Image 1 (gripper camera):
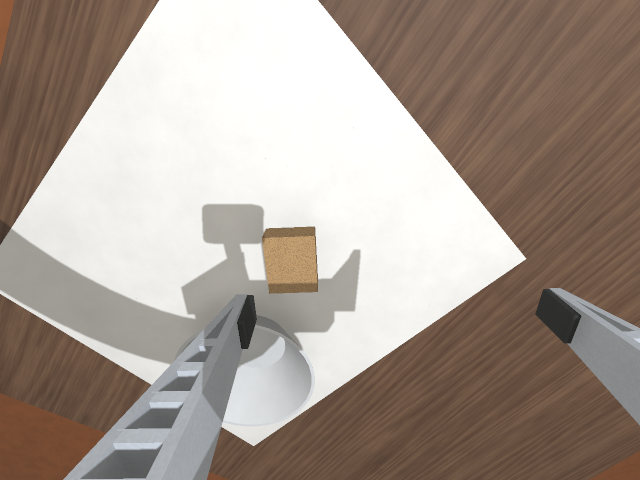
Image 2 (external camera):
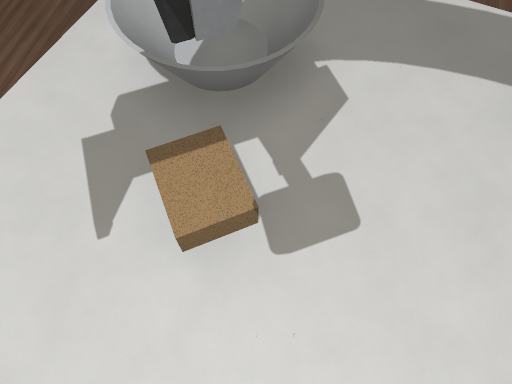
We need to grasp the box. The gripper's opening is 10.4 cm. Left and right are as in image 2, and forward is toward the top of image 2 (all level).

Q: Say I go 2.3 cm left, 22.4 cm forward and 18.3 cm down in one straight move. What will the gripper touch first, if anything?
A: Nothing
